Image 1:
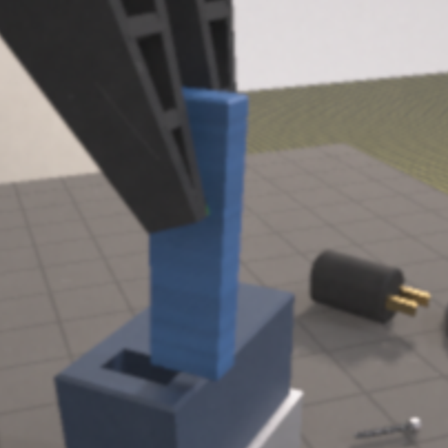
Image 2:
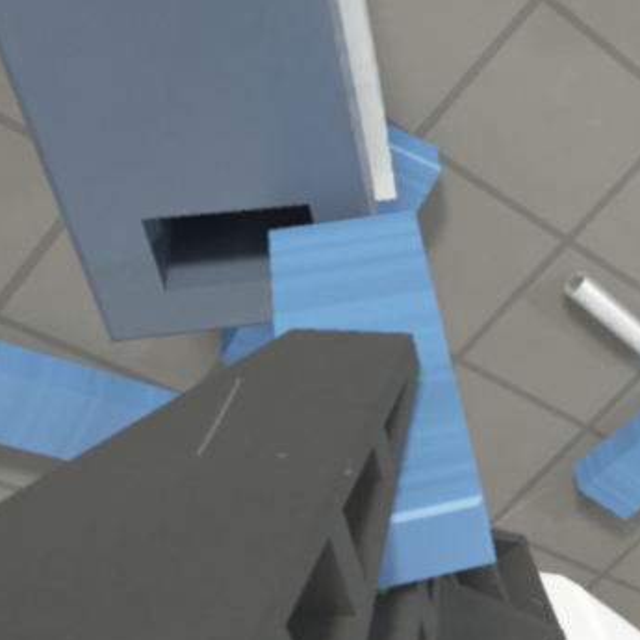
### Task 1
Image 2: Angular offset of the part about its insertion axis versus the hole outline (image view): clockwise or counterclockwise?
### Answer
counterclockwise
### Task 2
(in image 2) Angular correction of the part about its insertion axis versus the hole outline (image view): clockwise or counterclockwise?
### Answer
clockwise
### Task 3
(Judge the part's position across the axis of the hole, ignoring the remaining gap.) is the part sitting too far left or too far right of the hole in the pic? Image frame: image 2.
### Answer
too far right
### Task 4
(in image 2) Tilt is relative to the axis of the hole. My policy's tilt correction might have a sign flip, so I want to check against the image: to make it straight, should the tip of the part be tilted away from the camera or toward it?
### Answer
The tip should be tilted toward the camera.
